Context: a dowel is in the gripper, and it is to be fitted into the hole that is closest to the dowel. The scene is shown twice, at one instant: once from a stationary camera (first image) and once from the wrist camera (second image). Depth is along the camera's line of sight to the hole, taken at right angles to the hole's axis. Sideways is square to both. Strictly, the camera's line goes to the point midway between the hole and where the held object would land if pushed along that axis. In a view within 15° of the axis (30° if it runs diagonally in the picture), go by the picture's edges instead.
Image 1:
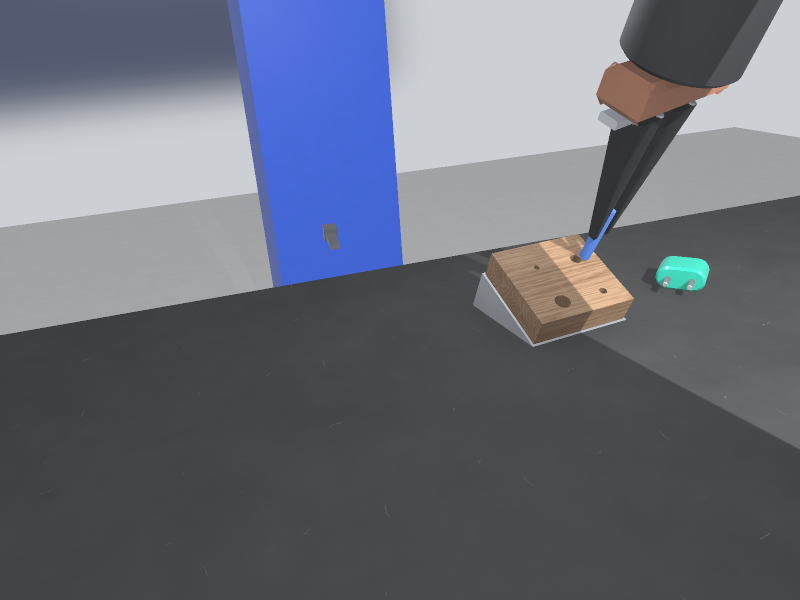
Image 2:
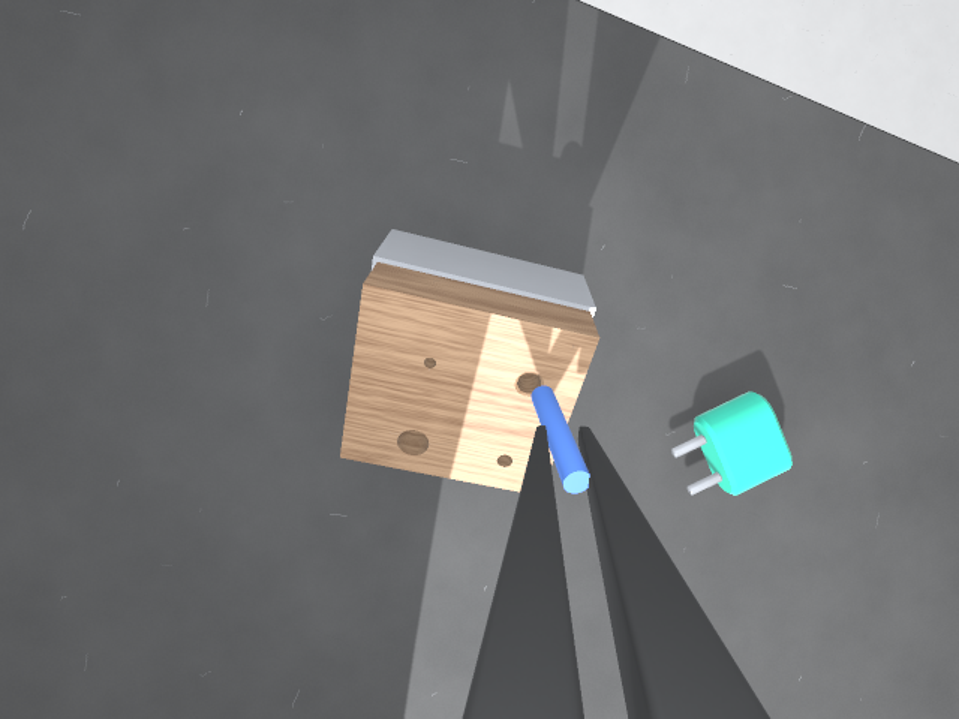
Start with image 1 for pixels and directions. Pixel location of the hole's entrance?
[576, 258]

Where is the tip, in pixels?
[584, 256]

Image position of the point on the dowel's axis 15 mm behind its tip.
[592, 242]

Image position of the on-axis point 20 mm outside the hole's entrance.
[584, 239]

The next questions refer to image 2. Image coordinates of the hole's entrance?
[529, 384]

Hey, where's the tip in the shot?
[542, 395]

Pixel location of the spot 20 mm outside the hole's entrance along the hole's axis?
[531, 415]

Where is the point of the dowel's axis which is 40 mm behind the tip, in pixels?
[571, 468]

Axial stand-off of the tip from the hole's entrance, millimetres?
2.1 mm

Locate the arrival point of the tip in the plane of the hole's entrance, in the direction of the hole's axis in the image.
[542, 392]

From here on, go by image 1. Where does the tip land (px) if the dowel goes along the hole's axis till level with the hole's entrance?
[583, 258]

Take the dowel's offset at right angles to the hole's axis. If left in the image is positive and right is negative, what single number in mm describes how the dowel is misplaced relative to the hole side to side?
-5.3 mm

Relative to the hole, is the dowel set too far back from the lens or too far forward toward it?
Too far back from the lens, 2.8 mm.

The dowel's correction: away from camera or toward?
Toward the camera.

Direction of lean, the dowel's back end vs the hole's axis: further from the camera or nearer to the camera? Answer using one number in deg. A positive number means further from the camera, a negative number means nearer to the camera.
8

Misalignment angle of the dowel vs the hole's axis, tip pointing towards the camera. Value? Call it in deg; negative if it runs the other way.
8

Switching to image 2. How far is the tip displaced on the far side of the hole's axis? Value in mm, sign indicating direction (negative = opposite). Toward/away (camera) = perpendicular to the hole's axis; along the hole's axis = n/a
4.1

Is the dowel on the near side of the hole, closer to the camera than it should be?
No
